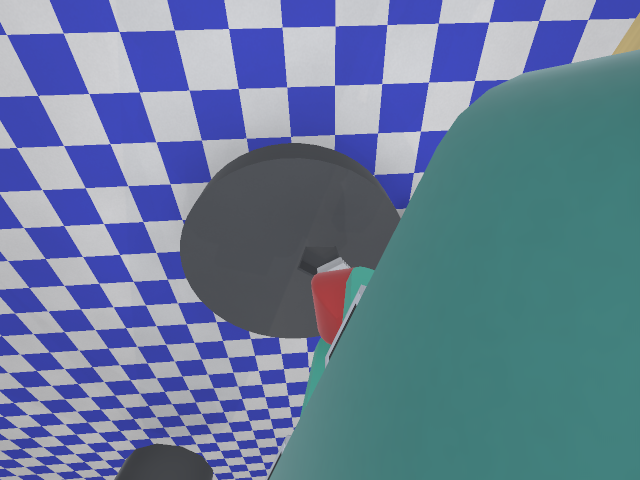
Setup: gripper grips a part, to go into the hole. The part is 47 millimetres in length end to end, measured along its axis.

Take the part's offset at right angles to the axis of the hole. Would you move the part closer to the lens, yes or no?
No
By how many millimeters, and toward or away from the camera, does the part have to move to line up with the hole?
4.0 mm away from the camera.
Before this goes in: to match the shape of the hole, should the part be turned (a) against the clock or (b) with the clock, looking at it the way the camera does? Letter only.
b
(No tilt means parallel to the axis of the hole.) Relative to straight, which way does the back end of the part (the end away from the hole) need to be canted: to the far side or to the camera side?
Far side
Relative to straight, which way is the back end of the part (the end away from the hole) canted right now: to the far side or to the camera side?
Camera side
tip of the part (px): (336, 277)
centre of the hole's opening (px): (320, 262)
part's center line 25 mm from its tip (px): (344, 298)
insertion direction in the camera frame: [-0.06, -0.56, 0.83]
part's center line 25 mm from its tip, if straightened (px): (343, 323)
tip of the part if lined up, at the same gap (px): (322, 286)
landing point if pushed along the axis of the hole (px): (332, 254)
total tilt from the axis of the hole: 24°
